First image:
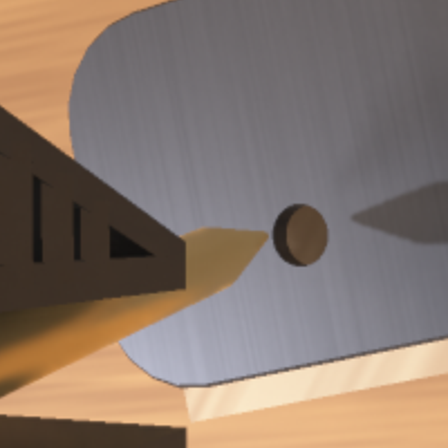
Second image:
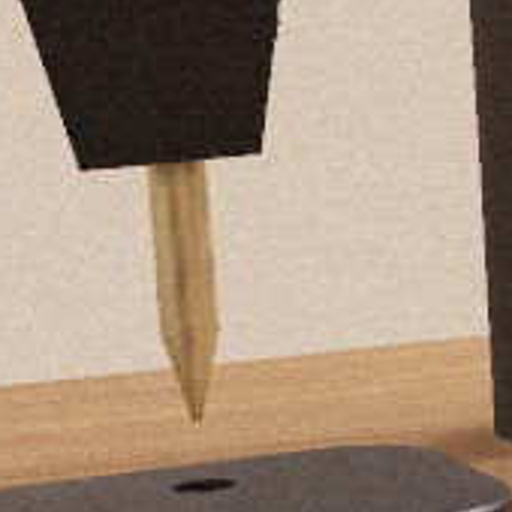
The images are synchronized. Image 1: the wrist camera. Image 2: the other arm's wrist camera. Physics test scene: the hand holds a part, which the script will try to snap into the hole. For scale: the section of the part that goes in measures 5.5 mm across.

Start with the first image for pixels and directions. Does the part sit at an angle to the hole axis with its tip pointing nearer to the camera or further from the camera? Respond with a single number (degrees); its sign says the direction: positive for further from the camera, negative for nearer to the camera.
0

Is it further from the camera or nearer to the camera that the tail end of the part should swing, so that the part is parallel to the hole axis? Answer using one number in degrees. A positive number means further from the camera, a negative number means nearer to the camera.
0

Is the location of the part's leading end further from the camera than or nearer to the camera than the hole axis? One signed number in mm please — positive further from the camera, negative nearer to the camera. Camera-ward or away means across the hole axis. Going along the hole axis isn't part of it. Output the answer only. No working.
0.0

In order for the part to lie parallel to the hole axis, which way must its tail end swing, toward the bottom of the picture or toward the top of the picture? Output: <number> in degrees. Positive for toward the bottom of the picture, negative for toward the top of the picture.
-13
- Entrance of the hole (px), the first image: (300,235)
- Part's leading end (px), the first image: (265,235)
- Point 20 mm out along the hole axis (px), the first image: (168,236)
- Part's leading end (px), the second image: (197,421)
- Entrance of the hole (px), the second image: (203,485)
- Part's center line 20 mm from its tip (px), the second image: (179,205)
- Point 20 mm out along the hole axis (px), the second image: (183,270)
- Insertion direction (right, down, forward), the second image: [0.10, 0.97, 0.23]
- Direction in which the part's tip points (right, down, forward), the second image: [0.08, 1.00, 0.01]
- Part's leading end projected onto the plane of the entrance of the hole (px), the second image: (203,486)
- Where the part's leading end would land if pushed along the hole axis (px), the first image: (300,235)
